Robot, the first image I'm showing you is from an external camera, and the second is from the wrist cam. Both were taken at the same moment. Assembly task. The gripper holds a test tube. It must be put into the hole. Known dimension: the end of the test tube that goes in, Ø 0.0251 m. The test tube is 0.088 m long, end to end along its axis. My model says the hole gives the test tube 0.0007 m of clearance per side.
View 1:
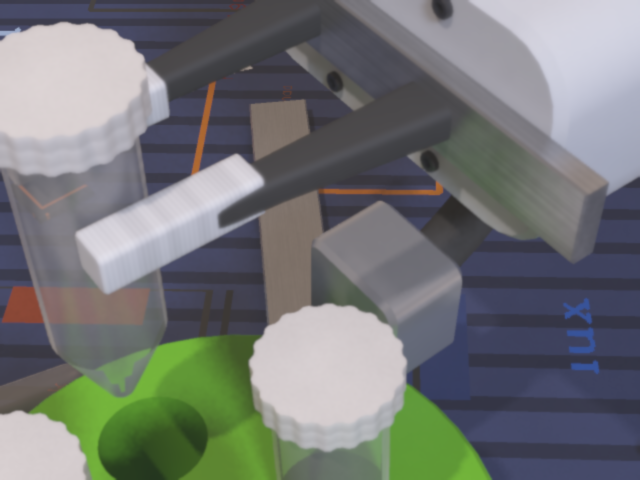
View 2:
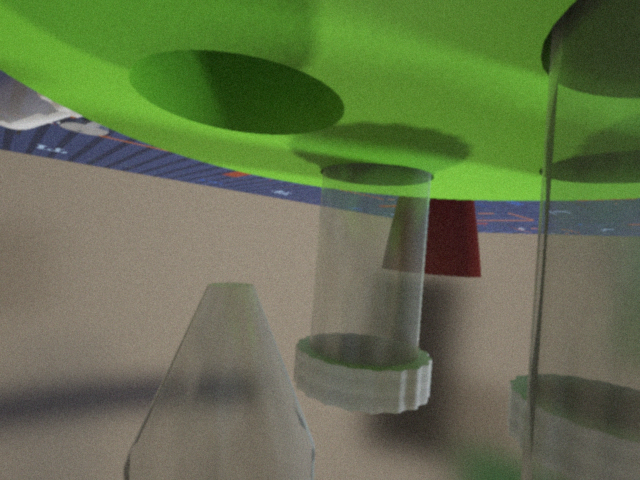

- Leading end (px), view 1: [121, 386]
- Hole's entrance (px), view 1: [152, 440]
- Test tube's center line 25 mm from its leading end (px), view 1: [106, 315]
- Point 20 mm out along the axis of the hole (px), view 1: [141, 388]
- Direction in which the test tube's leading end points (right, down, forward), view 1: [0.01, 0.69, 0.73]
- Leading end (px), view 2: [231, 284]
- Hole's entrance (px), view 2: [242, 103]
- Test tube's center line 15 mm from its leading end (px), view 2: [227, 392]
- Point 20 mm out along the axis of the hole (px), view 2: [229, 257]
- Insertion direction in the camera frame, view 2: [0.08, -1.00, 0.02]
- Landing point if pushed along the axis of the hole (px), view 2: [245, 114]
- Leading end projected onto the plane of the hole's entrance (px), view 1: [137, 448]
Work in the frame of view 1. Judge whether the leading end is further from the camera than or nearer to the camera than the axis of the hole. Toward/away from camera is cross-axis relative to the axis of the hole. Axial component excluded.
Nearer
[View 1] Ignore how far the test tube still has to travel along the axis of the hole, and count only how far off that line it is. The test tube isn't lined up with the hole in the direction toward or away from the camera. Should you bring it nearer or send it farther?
Farther
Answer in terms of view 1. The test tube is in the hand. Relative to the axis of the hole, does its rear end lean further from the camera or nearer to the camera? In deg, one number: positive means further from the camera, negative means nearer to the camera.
-2
